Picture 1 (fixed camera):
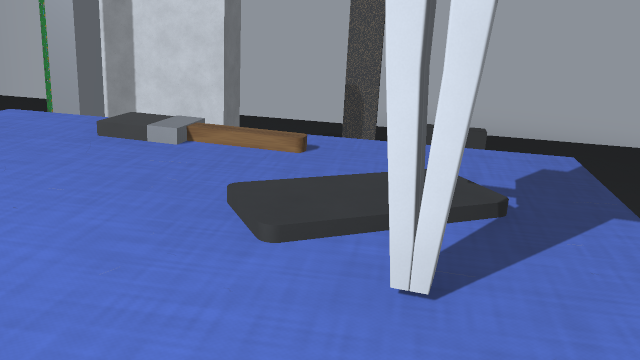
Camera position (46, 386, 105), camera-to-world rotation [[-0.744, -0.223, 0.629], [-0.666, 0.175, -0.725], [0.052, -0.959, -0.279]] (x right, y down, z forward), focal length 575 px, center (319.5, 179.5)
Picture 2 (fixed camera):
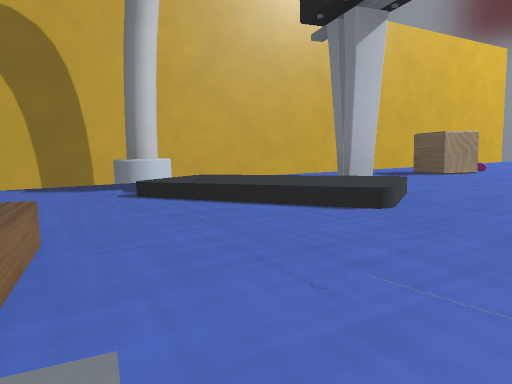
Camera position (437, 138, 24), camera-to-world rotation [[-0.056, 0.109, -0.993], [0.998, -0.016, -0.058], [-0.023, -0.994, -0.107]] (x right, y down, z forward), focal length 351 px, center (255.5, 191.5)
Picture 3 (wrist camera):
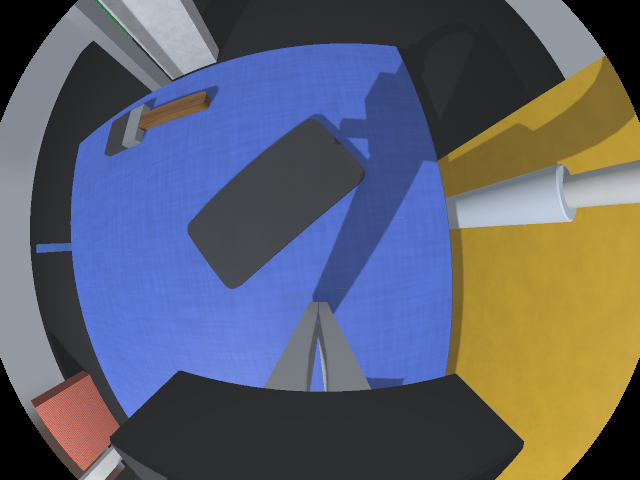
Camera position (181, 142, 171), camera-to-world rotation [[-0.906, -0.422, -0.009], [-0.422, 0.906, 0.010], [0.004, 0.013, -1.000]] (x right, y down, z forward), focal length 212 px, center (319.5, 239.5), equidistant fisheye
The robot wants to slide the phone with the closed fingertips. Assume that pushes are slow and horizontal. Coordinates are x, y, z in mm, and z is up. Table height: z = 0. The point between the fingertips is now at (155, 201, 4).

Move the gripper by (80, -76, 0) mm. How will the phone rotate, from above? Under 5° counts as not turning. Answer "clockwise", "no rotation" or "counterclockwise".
no rotation

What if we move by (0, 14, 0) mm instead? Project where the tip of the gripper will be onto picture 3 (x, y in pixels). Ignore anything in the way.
(310, 329)

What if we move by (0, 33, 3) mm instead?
(302, 347)
